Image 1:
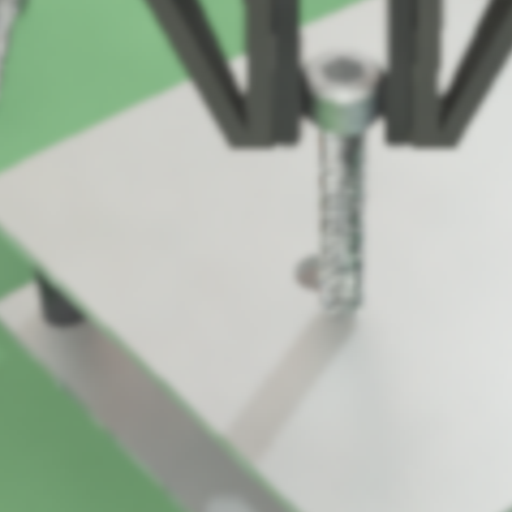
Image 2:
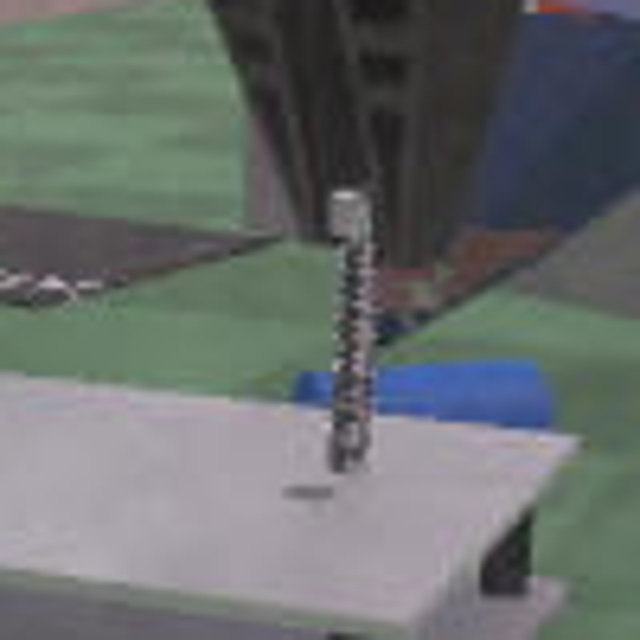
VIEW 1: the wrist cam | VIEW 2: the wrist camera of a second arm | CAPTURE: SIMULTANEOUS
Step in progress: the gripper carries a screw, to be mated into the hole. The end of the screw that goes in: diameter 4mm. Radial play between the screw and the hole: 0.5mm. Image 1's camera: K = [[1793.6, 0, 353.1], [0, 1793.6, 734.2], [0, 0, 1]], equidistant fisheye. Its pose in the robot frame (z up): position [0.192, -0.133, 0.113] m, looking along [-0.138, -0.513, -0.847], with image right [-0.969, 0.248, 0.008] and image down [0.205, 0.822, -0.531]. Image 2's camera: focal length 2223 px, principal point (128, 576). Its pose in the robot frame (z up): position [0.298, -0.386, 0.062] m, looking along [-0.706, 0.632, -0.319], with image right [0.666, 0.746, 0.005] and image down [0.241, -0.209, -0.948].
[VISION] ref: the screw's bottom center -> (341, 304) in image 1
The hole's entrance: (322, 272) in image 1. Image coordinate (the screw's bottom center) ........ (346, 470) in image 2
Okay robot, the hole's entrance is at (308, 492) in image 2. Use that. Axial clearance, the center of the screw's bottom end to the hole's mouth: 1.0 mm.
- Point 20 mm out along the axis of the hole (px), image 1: (320, 91)
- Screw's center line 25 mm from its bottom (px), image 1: (343, 77)
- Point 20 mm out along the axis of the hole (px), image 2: (315, 274)
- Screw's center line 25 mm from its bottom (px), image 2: (365, 197)
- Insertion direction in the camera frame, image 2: [-0.01, 0.95, 0.32]
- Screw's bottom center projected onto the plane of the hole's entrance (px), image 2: (345, 481)
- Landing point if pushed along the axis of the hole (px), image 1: (341, 313)

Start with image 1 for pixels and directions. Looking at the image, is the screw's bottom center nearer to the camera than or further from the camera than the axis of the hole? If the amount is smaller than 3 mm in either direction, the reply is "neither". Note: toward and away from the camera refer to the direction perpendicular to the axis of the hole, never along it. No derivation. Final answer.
Nearer

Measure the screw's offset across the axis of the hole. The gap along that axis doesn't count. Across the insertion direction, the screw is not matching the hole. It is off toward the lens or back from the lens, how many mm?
Toward the lens, 5 mm.

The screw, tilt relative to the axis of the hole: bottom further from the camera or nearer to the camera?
Further

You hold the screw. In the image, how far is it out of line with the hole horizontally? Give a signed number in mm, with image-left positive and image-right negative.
-2 mm

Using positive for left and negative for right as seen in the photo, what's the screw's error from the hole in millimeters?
-2 mm
